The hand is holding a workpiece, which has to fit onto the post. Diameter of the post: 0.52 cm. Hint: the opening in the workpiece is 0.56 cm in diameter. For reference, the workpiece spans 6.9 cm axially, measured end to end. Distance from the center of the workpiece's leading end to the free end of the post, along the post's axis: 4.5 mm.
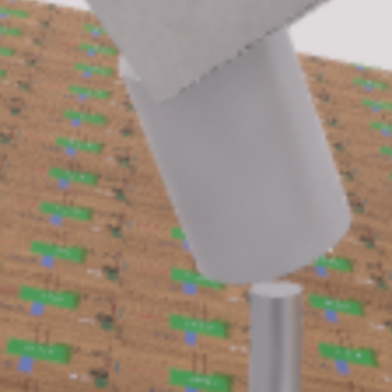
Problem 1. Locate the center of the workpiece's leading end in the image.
(274, 240)
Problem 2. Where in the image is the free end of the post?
(276, 288)
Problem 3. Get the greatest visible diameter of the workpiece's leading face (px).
162
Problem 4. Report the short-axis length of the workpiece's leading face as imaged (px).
74
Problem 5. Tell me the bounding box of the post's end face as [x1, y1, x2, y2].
[249, 281, 302, 296]
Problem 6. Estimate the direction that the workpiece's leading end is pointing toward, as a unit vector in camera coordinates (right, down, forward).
[0.34, 0.81, 0.48]
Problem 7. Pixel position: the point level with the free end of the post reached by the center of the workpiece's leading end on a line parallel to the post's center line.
(273, 284)
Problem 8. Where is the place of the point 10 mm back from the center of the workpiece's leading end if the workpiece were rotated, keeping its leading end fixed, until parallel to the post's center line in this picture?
(275, 140)
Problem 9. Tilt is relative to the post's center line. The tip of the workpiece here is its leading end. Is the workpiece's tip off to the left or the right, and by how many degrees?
The right, 18°
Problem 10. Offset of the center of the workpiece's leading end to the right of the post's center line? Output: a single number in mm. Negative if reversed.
-0.2
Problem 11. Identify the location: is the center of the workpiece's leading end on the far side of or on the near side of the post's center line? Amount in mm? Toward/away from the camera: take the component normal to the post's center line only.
1.4 mm to the far side
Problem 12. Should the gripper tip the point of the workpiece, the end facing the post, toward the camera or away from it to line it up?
Toward the camera
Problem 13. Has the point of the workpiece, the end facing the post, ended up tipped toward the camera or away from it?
Away from it
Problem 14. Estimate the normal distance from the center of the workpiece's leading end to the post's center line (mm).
1.5
